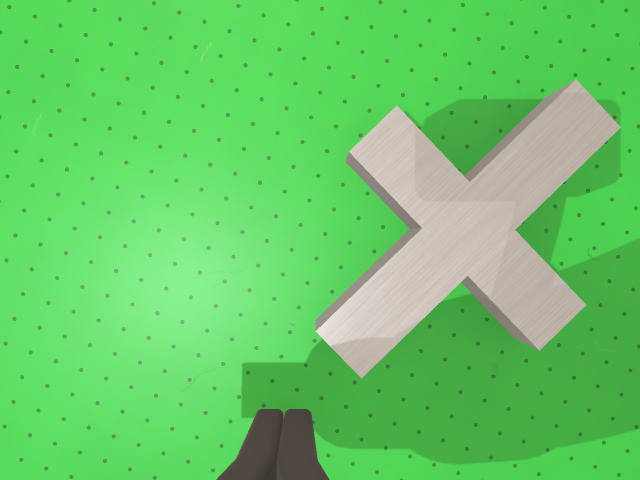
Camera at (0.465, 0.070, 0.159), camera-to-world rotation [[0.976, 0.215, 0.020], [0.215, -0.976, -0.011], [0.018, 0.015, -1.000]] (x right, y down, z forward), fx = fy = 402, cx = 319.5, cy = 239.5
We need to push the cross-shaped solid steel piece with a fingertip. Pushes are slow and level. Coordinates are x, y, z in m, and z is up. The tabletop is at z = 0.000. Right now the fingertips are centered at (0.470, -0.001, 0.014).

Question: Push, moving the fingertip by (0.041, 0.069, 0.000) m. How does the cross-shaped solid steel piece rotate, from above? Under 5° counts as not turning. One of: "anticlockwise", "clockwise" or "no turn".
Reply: no turn

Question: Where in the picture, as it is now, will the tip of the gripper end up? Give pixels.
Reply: (434, 264)
